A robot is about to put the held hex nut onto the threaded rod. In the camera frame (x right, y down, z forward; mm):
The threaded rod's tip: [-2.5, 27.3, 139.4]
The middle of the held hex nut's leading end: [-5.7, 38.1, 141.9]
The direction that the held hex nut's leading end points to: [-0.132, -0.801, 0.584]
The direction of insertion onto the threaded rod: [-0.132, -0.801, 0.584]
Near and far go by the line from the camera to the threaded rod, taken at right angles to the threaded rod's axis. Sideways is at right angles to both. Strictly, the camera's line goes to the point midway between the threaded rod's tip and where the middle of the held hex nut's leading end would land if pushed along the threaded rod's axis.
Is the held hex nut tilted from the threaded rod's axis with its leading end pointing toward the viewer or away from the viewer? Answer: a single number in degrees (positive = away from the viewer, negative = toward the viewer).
0
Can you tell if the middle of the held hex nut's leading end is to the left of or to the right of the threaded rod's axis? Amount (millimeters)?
left, 4 mm
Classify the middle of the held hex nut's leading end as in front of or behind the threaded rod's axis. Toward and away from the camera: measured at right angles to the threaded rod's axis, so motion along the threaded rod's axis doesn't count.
behind
